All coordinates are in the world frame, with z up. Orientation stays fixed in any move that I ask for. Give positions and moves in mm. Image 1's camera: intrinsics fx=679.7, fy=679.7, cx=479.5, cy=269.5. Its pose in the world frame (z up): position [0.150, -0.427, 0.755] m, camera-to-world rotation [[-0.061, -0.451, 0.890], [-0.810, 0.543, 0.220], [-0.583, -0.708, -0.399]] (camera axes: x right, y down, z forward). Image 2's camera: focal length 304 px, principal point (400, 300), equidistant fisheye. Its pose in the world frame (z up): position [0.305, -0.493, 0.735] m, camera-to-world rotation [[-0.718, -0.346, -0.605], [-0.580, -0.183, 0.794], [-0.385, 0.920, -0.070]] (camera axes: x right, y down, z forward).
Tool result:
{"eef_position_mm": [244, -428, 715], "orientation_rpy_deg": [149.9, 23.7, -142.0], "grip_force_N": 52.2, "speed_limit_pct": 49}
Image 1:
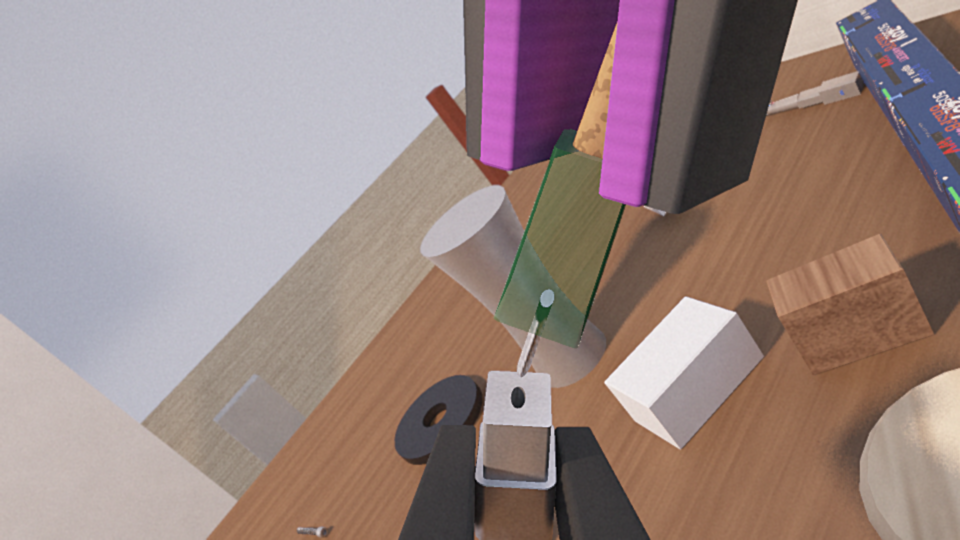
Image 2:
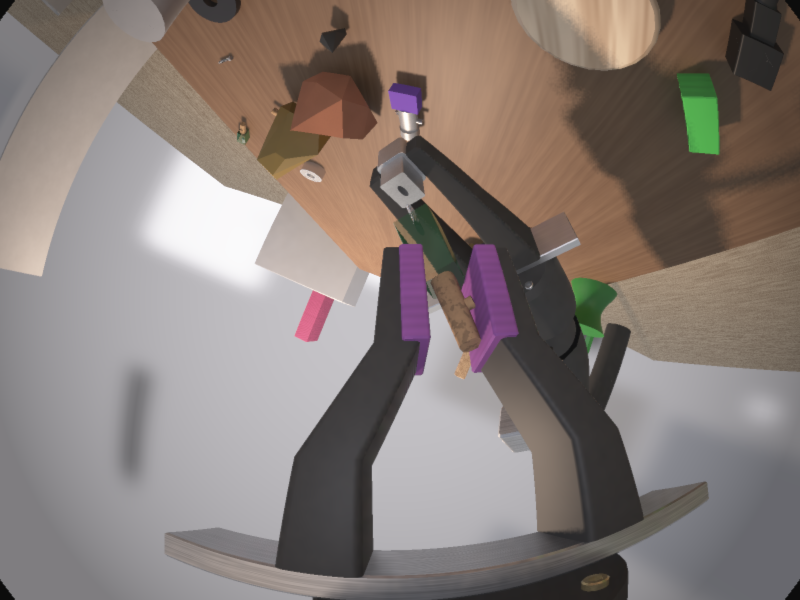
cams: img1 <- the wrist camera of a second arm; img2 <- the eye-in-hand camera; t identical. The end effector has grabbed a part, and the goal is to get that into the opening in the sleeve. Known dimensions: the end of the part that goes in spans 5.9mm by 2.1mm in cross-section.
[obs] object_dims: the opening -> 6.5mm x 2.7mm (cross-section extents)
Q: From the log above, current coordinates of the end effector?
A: [244, -428, 715]

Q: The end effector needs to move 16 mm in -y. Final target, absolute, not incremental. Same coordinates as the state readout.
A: [244, -444, 715]

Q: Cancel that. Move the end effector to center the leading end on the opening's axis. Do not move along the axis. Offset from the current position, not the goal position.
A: [3, 0, 0]
